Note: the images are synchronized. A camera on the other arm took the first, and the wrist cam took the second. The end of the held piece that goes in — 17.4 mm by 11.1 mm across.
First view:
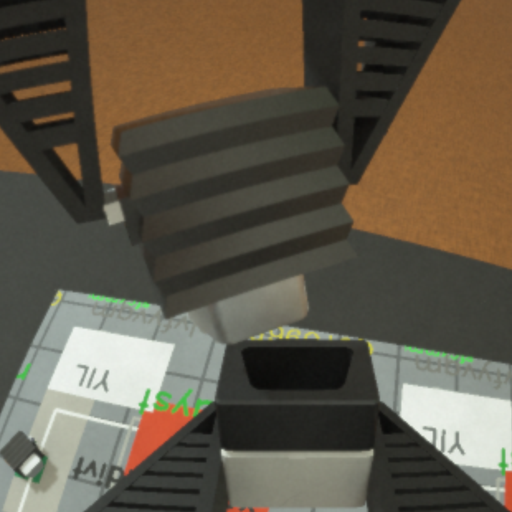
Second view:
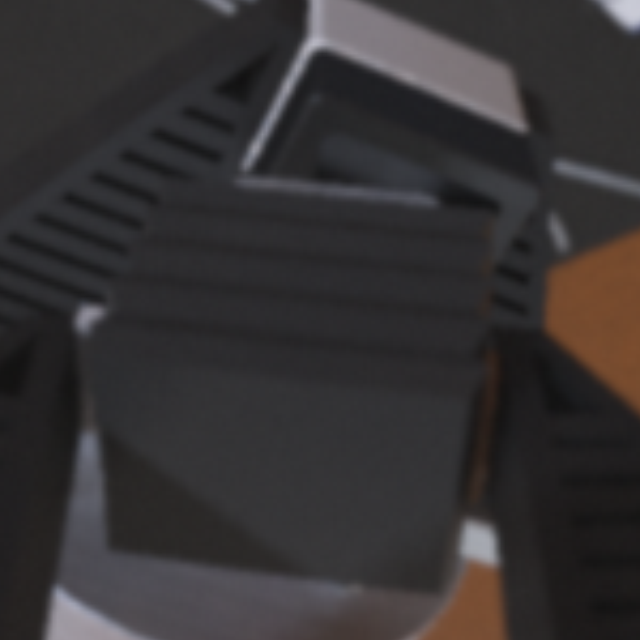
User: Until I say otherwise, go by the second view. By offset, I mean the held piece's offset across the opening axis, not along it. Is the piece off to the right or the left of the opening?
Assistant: It's off to the left.

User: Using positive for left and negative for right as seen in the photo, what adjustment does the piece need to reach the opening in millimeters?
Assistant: -5.0 mm

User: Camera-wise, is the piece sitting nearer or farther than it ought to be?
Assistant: nearer

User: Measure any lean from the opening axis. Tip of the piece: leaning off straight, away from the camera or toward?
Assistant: Away

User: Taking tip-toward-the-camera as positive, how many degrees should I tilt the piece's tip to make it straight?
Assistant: 4 degrees

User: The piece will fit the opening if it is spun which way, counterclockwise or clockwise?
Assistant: clockwise

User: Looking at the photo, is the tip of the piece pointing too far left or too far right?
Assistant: It's pointing too far right.

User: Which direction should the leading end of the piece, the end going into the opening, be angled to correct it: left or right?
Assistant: left

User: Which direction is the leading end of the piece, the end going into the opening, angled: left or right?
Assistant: right
